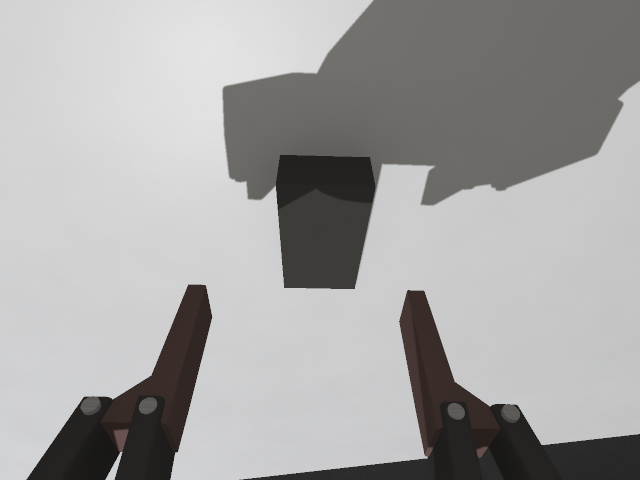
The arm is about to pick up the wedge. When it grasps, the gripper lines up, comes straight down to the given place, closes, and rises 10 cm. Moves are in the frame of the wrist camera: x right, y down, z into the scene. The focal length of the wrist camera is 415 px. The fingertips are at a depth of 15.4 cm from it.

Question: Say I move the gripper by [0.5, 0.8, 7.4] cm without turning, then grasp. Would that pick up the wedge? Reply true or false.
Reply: false

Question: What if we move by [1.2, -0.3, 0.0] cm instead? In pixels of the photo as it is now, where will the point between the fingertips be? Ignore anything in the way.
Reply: [338, 295]

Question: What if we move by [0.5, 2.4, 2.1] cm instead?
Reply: [319, 352]

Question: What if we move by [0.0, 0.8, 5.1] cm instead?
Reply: [310, 304]

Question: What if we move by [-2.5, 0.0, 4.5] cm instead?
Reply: [257, 289]

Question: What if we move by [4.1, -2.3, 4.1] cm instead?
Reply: [396, 242]

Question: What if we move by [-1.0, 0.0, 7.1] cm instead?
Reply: [292, 284]

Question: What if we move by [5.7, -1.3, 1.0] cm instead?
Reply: [451, 268]

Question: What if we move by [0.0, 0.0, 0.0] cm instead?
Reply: [306, 304]
